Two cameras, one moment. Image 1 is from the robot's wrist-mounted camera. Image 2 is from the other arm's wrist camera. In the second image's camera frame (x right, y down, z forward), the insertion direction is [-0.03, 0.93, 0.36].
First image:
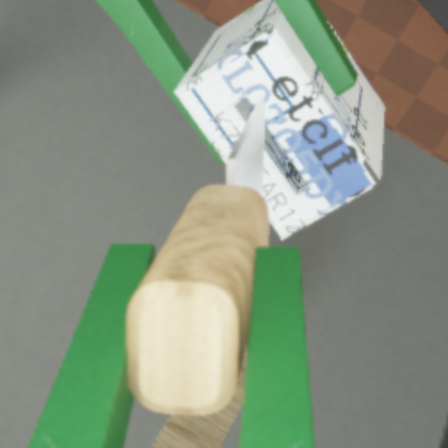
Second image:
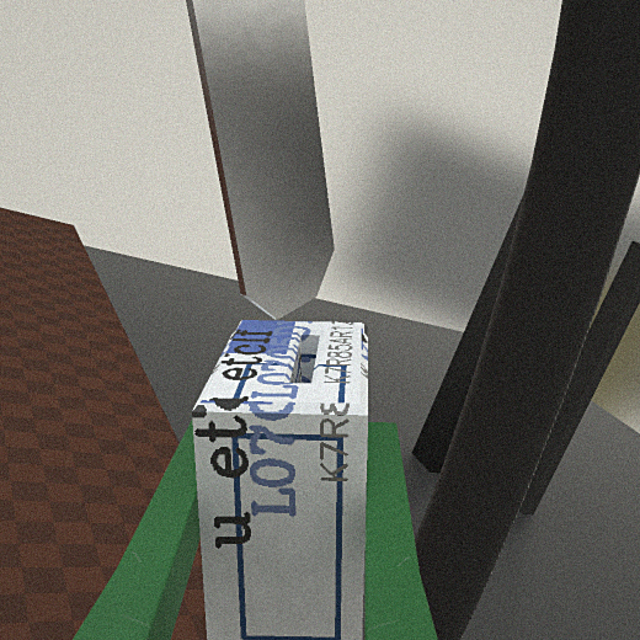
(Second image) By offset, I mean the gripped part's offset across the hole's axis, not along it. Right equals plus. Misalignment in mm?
-1.9 mm
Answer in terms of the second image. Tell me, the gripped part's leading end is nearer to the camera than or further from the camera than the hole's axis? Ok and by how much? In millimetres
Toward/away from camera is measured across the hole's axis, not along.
Nearer, 3.7 mm
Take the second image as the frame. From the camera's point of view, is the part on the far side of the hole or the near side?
The near side
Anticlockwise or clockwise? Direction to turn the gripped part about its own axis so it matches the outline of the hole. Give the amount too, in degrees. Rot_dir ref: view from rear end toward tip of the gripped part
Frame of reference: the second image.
Anticlockwise, 35.0°
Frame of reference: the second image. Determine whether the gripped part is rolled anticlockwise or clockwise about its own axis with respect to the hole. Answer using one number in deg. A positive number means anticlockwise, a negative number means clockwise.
-35.0
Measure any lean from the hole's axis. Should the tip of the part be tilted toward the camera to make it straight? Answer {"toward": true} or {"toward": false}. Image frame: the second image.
{"toward": true}
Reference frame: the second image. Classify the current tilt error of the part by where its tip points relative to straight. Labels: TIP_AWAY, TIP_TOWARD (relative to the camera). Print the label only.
TIP_AWAY
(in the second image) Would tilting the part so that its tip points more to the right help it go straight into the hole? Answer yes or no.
no
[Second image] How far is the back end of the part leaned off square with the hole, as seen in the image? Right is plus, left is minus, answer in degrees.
-7.4°
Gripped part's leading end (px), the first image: (262, 148)
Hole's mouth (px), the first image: (271, 148)
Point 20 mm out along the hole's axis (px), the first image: (262, 177)
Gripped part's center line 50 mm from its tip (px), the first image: (242, 198)
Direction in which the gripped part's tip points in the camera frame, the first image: [0.08, -0.18, 0.98]
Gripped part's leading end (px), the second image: (296, 307)
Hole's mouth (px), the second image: (305, 354)
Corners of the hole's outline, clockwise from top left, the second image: (301, 330), (320, 331), (310, 381), (288, 381)
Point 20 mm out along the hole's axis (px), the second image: (305, 261)
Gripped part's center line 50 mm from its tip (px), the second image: (255, 38)
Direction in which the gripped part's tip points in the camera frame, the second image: [0.09, 0.89, 0.45]
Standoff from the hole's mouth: 11.4 mm
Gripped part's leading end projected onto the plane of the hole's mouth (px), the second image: (296, 360)
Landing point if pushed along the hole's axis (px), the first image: (268, 133)
